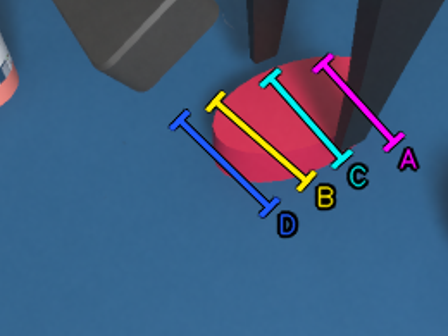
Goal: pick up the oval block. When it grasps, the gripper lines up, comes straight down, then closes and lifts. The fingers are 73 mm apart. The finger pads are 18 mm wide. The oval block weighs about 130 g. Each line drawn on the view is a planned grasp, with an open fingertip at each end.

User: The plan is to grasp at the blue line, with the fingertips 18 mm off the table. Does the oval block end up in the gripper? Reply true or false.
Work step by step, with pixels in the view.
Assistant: Open fingertips: (179, 120) and (269, 207)
Way in: clear.
The fingers overlap it by 10 mm from their tips.
They meet a corner or a slope.
That's too steep for friction to hold.
Answer: false
